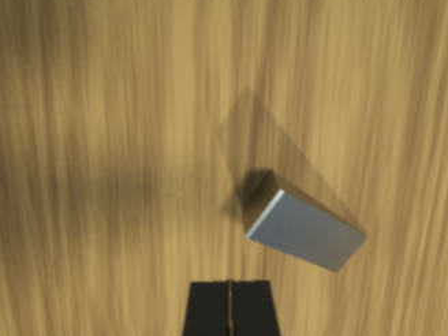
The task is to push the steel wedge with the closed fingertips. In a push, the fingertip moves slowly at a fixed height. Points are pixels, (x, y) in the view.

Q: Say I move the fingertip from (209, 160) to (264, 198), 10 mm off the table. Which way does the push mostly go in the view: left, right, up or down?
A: right

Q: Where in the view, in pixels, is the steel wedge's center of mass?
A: (294, 221)

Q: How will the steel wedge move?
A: It slides along with almost no turn.
